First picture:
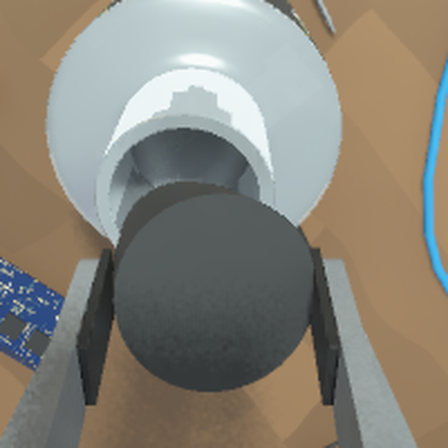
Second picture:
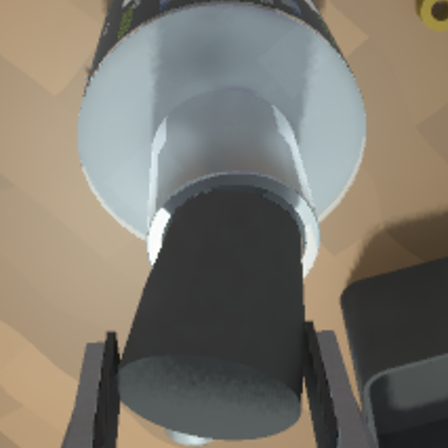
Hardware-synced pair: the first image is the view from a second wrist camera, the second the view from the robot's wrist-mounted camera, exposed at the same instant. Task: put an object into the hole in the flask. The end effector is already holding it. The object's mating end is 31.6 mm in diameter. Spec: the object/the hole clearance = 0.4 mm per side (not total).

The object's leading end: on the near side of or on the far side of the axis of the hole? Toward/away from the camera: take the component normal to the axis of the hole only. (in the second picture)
near side

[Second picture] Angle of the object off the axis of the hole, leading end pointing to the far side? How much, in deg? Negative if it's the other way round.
-13

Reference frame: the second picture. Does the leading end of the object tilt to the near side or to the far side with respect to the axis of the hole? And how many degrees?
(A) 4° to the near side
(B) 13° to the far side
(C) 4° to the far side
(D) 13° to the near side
D
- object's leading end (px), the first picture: [183, 245]
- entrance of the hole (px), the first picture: [184, 200]
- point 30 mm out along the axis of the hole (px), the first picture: [176, 266]
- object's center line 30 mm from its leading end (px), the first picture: [208, 282]
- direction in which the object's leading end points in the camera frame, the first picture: [-0.18, -0.19, 0.97]
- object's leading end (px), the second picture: [235, 234]
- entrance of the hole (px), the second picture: [234, 246]
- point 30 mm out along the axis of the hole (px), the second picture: [243, 343]
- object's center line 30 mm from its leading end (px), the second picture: [214, 360]
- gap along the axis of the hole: 6.0 mm
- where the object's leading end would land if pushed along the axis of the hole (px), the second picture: [233, 218]
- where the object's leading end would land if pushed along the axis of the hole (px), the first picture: [184, 232]

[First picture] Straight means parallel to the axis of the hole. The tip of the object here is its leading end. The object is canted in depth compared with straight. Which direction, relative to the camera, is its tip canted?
Away from the camera

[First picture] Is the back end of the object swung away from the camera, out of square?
No

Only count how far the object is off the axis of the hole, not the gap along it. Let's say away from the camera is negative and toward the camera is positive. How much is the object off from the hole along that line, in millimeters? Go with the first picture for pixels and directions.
-7.6 mm
